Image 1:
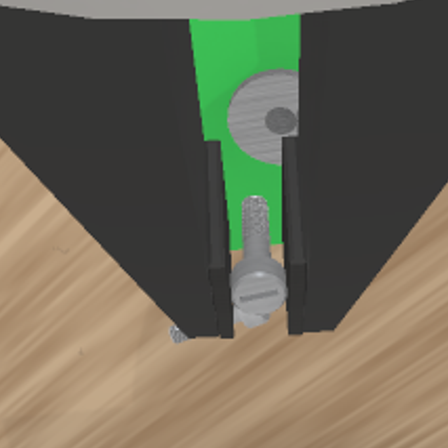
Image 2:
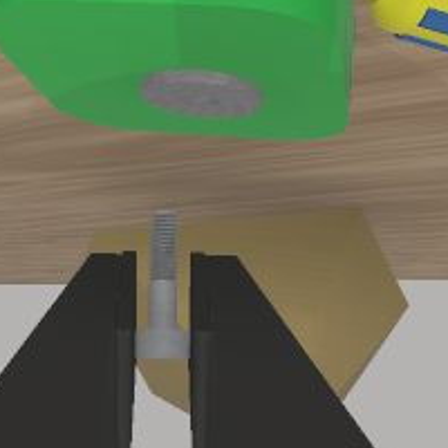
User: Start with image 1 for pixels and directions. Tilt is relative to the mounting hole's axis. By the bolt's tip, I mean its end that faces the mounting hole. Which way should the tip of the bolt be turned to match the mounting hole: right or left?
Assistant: Right

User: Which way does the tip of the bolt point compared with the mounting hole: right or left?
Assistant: Left

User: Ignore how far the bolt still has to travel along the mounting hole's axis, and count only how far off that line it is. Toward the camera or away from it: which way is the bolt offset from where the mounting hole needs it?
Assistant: Away

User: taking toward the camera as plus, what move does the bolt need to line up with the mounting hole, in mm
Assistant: +5.3 mm

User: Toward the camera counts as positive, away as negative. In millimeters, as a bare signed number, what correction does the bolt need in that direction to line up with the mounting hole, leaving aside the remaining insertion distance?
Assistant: 5.3

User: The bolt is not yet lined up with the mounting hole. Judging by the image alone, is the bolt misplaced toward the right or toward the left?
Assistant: Toward the left

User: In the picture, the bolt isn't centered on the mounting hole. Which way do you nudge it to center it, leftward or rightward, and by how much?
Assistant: Rightward, 2.8 mm
